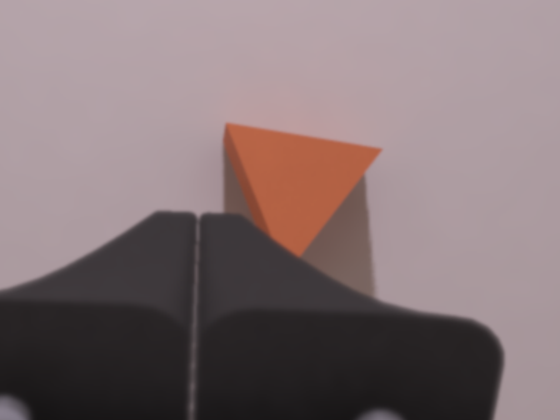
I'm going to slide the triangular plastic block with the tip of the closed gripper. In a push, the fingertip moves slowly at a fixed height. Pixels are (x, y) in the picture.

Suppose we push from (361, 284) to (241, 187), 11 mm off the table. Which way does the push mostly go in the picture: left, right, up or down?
left

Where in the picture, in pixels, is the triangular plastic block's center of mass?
(292, 187)

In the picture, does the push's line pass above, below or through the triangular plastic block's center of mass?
Below it

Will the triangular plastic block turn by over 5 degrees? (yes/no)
yes
